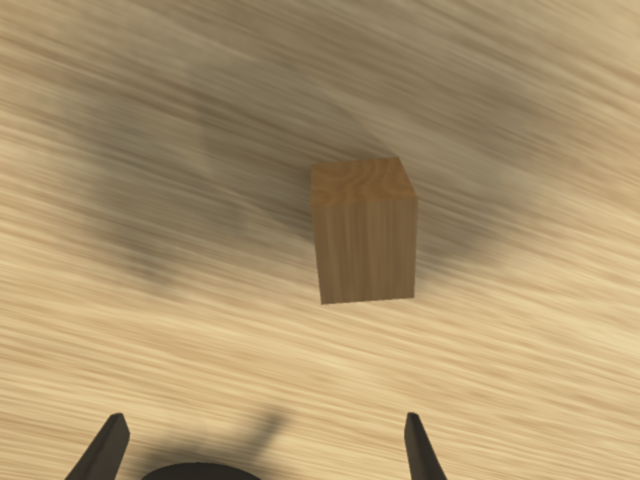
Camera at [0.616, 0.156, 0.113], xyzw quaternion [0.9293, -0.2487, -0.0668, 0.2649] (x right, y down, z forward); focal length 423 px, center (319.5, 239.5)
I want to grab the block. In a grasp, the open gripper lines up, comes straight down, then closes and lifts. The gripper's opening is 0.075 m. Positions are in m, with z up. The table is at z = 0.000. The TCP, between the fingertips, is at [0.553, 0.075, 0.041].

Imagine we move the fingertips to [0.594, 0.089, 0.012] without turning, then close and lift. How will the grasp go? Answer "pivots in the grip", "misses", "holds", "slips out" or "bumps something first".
holds

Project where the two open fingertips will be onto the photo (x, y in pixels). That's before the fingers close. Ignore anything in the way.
[239, 260] and [498, 260]

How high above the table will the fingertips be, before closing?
0.012 m

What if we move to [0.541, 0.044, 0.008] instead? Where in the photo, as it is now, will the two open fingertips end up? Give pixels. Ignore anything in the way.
[195, 397] and [394, 396]

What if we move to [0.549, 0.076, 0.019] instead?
[139, 361] and [377, 361]
